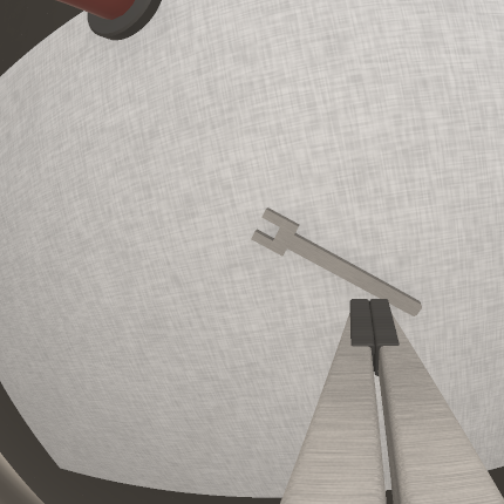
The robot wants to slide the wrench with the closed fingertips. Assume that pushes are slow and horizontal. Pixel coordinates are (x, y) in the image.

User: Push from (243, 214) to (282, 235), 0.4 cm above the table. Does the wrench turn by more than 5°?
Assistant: No.
